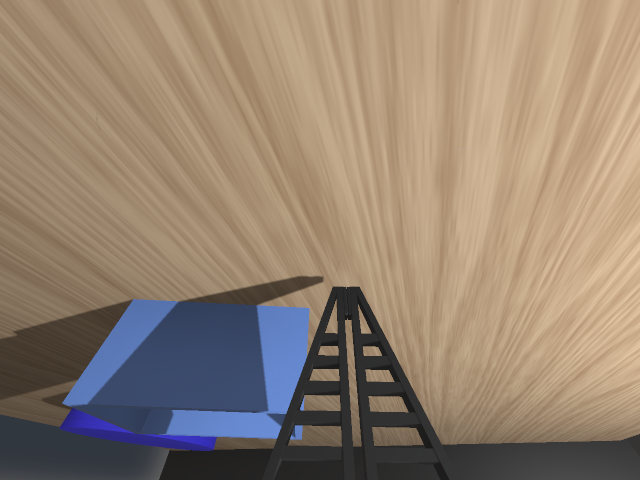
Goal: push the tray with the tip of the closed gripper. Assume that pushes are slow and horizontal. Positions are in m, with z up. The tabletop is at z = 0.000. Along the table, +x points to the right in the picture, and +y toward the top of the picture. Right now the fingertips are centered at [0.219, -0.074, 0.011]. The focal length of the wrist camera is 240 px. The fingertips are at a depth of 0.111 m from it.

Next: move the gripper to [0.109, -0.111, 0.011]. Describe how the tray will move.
It slides, and turns counterclockwise by about 10° (seen from above).

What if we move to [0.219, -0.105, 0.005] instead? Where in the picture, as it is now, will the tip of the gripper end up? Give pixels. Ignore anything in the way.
[341, 312]

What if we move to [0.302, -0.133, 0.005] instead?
[467, 337]

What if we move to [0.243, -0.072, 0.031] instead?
[410, 329]
